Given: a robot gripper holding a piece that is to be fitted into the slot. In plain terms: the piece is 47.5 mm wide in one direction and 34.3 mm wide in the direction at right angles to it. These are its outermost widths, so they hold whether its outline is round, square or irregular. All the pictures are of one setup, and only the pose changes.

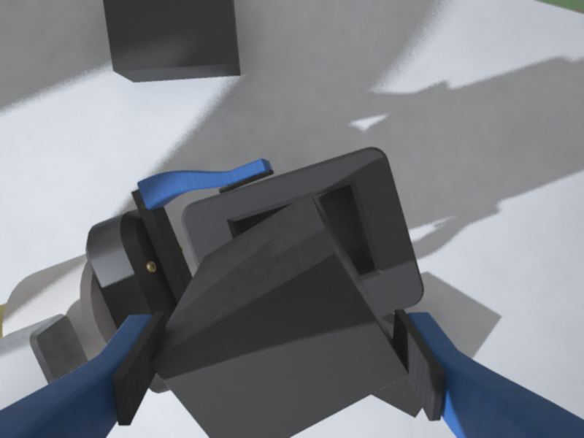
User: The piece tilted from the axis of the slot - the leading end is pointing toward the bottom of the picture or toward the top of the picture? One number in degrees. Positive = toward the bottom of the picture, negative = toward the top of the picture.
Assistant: -8.4

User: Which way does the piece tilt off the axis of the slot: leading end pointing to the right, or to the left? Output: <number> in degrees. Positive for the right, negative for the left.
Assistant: +2.0

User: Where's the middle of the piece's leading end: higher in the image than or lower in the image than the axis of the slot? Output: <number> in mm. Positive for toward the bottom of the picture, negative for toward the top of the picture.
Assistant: +3

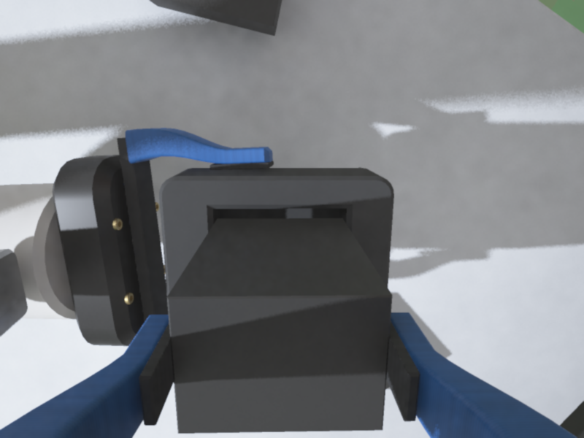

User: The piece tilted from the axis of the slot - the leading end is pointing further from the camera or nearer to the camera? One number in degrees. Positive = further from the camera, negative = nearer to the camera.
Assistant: 0.0

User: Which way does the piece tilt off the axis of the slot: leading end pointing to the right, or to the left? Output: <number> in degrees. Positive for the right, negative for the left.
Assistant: 0.0

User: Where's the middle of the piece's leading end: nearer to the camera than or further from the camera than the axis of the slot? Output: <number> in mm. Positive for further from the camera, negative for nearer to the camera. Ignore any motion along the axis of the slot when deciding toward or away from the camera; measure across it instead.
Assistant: 0

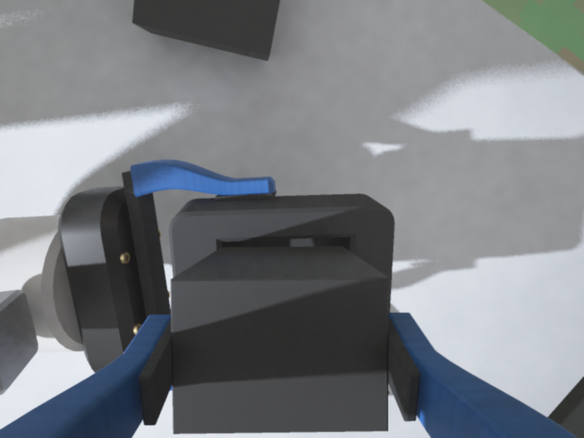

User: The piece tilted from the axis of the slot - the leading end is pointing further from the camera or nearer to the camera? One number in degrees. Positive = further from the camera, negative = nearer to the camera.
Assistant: +12.9

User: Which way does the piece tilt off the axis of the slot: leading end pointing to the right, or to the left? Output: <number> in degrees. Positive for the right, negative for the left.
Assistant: +2.0

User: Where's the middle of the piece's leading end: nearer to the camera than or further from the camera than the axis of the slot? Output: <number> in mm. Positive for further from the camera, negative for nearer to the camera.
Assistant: -2

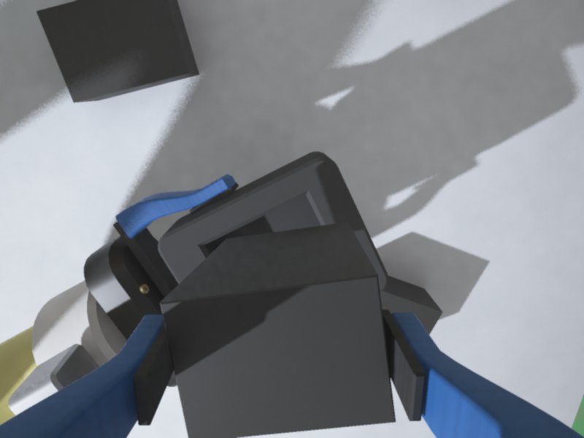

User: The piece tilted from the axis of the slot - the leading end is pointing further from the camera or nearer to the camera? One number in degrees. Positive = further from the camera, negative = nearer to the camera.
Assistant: +6.4

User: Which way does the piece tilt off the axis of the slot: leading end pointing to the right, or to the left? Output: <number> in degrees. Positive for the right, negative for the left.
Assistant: +4.9

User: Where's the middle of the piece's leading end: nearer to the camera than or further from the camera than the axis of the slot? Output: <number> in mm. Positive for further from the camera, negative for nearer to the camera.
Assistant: -4

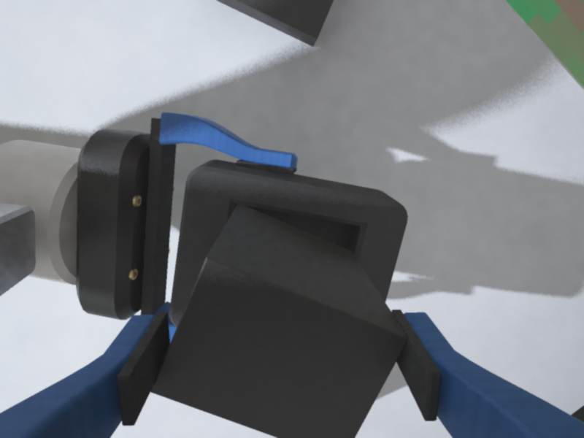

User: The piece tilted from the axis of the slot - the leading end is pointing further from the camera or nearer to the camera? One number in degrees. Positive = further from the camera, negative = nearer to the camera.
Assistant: +2.3

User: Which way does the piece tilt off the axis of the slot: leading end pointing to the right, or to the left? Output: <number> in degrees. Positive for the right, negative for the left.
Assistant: -0.5

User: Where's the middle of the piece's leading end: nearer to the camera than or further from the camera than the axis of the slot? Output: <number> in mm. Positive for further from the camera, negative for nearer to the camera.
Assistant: -1

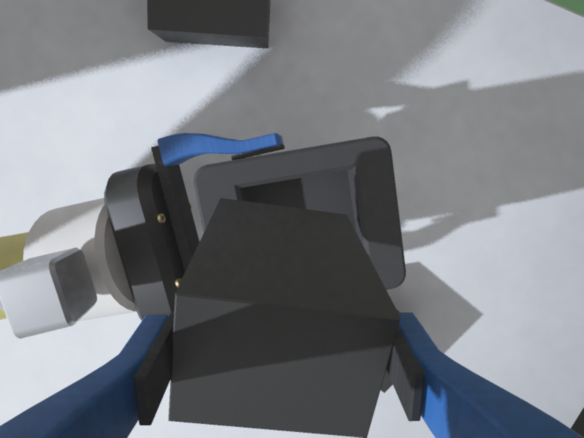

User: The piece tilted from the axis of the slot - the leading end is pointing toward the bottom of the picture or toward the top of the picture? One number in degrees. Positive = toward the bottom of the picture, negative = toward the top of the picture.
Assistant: -10.0

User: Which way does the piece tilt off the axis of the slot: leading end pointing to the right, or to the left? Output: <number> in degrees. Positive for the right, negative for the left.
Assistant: -1.1

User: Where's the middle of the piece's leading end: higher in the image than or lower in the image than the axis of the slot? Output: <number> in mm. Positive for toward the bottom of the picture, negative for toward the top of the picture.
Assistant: +5

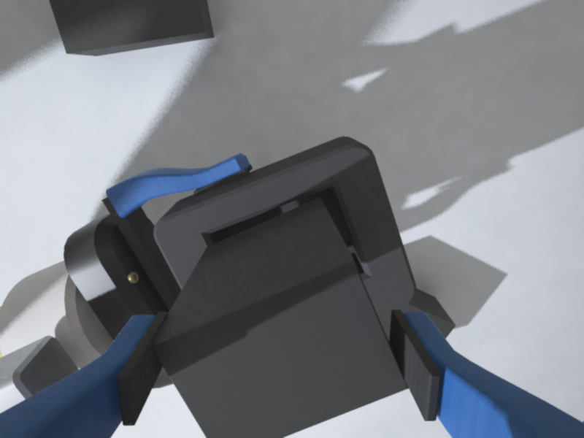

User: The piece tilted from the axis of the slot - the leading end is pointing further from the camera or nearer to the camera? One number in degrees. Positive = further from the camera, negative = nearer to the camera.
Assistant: +3.1

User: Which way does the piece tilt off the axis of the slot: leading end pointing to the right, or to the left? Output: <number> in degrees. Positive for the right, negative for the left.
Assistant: +0.2

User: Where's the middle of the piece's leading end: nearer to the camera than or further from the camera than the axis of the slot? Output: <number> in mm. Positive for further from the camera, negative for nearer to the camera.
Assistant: 0

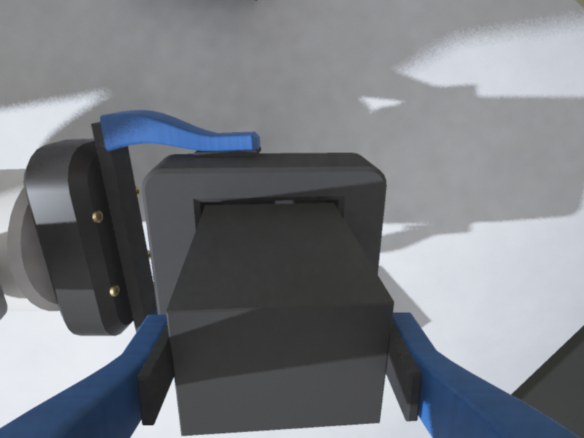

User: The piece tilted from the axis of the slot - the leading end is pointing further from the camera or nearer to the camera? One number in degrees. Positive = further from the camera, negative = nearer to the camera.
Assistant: 0.0

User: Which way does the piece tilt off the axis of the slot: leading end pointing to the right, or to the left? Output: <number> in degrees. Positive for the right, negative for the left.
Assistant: -0.2

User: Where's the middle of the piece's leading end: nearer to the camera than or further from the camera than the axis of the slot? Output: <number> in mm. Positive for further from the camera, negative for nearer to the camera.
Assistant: -2
